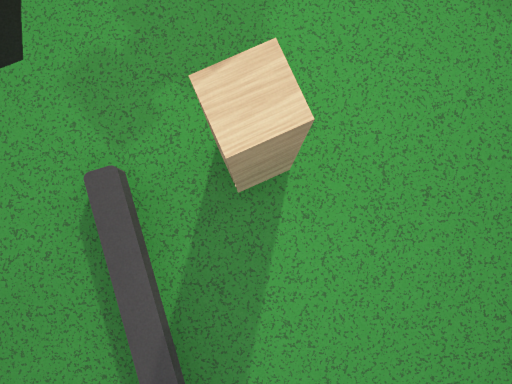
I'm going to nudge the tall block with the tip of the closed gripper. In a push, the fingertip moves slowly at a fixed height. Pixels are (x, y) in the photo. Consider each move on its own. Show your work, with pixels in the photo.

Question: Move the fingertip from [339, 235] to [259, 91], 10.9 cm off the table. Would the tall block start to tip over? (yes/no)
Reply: Center of mass: [252, 134]
The push is 10.9 cm up, and the edge of the base is 1.7 cm past the center of mass.
Tipping takes table friction over about 0.2, and most tables have more.
Answer: yes

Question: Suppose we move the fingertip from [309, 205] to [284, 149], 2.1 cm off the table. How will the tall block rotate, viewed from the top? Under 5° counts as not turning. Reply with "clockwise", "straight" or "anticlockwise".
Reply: Center of mass: [252, 134]
Looking along the push, its line passes 1.6 cm right of the center of mass.
Pushing on the right turns it counterclockwise.
Answer: anticlockwise
